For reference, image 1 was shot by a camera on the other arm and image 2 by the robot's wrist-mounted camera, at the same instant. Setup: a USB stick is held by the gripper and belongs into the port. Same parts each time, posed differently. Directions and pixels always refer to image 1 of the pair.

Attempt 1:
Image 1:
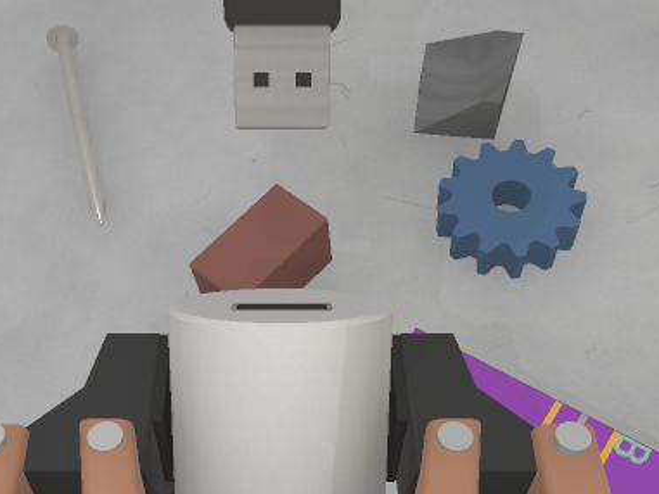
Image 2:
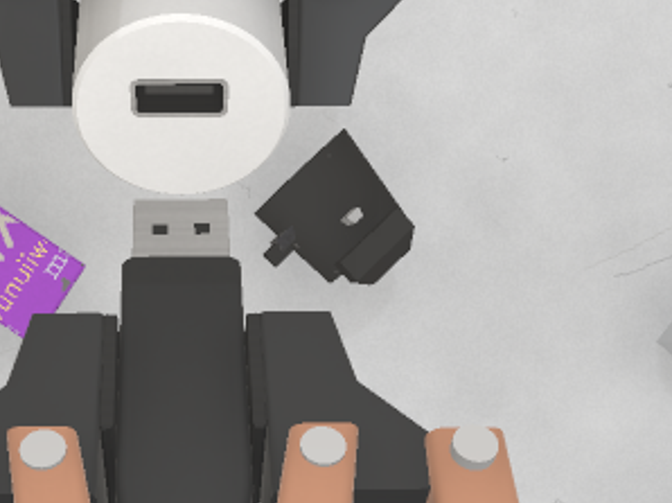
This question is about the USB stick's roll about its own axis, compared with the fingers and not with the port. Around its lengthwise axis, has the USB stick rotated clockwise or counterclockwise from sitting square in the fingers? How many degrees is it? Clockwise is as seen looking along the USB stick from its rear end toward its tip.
0 degrees
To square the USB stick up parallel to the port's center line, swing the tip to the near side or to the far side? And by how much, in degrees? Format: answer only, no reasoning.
0 degrees
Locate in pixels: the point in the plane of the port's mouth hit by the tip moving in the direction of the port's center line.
[282, 306]

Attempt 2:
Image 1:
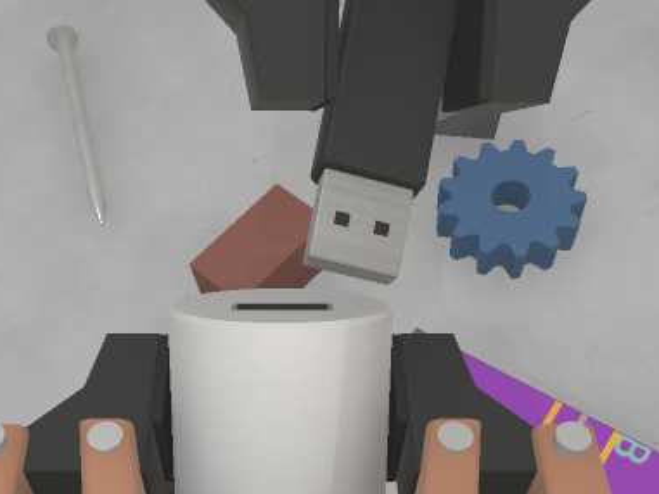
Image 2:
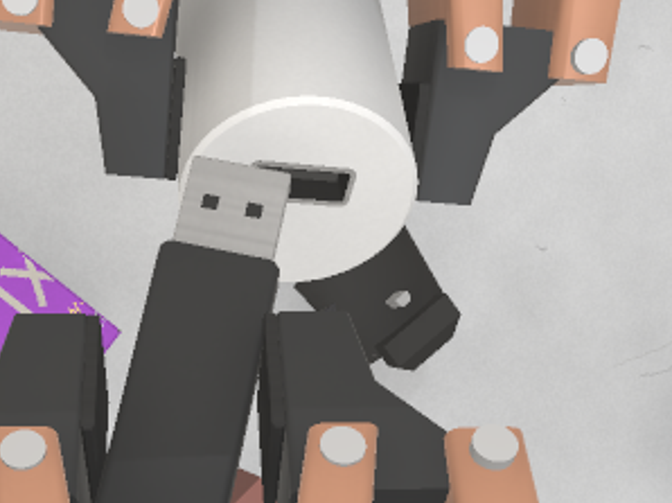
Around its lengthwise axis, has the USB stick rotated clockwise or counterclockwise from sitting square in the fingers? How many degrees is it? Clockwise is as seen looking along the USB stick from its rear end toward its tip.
3 degrees counterclockwise
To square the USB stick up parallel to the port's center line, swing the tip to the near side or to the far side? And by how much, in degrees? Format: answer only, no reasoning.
26 degrees to the far side
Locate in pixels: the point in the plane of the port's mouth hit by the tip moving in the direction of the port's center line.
[348, 314]

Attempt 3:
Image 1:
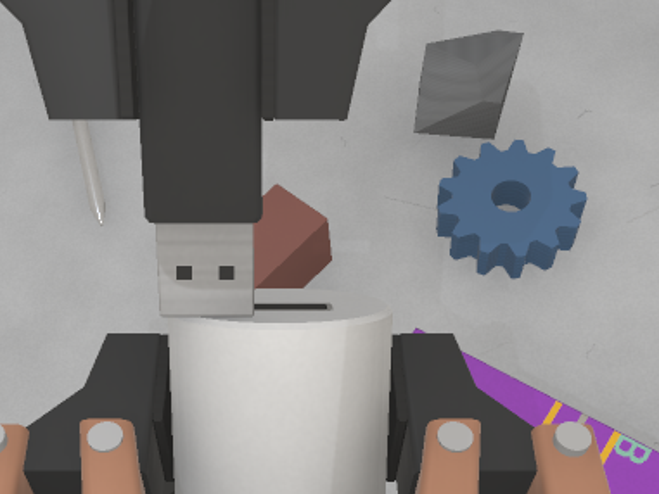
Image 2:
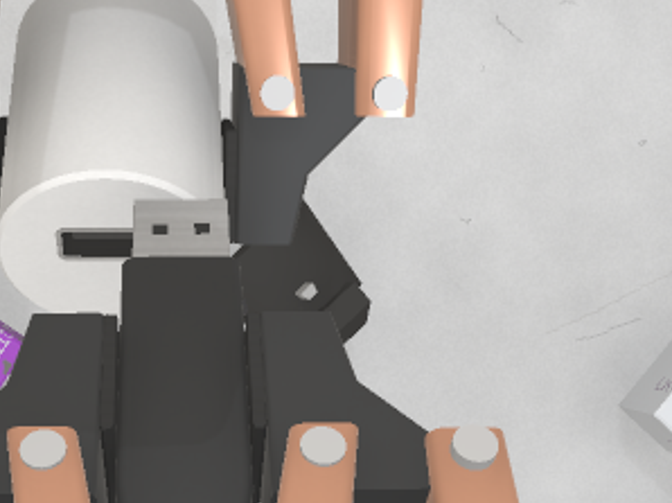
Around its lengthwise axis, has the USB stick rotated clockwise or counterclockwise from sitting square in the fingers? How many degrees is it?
0 degrees
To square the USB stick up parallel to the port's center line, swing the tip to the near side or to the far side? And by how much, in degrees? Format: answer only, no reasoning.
4 degrees to the near side
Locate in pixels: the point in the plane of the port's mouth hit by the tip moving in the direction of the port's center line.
[207, 315]

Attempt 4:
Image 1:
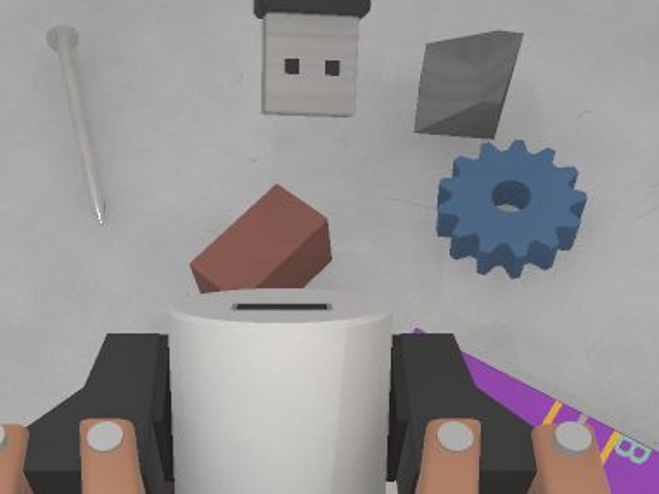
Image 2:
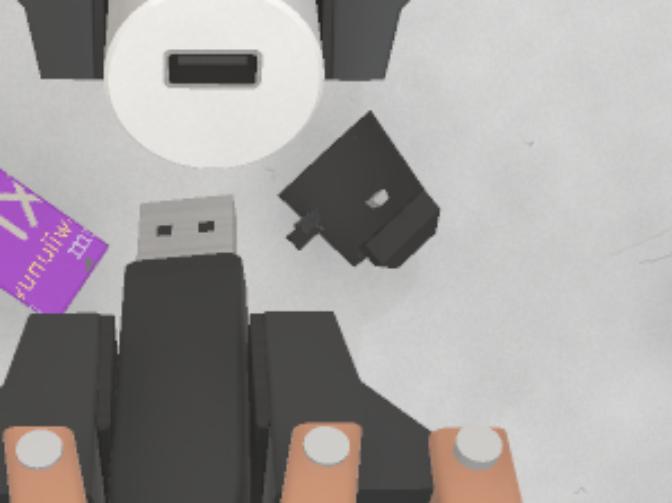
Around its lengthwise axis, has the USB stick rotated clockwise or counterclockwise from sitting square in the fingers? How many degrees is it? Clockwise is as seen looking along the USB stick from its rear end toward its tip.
9 degrees counterclockwise
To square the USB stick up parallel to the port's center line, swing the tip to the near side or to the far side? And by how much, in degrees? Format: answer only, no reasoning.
0 degrees
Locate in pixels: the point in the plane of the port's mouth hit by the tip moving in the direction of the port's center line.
[305, 303]

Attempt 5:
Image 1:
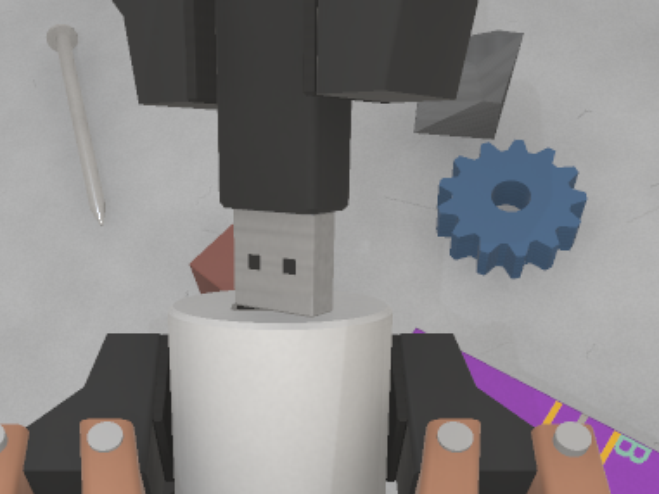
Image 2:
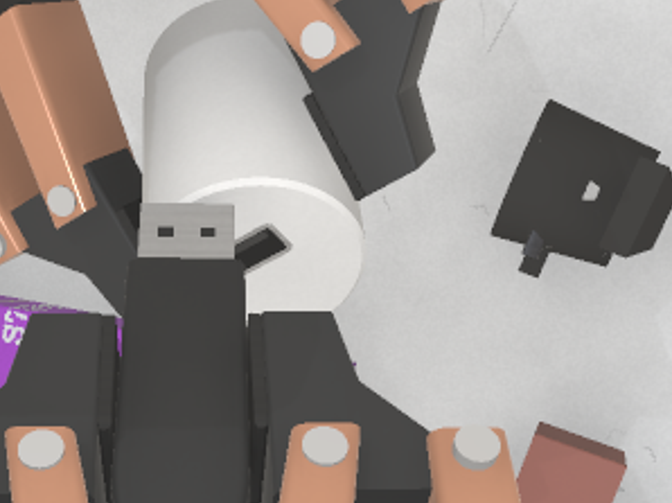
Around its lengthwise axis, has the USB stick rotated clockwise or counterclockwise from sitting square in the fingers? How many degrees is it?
0 degrees
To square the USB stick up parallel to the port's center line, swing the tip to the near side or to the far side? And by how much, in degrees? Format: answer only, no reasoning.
3 degrees to the near side
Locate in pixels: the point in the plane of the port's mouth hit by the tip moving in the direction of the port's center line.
[282, 322]

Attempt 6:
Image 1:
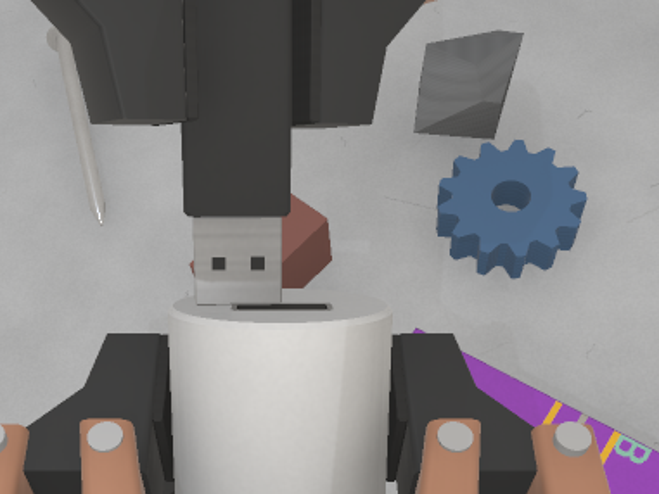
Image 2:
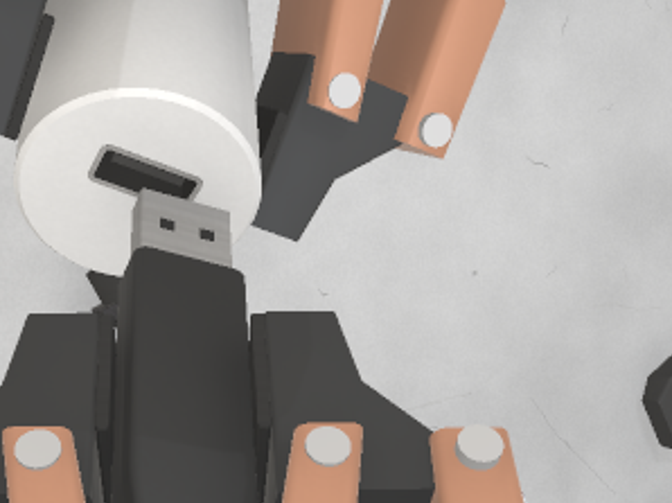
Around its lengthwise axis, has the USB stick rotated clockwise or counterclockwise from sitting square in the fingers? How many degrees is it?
20 degrees clockwise
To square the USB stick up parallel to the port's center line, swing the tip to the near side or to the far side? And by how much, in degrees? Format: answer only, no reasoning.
0 degrees
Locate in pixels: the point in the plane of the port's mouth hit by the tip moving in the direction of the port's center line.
[238, 303]
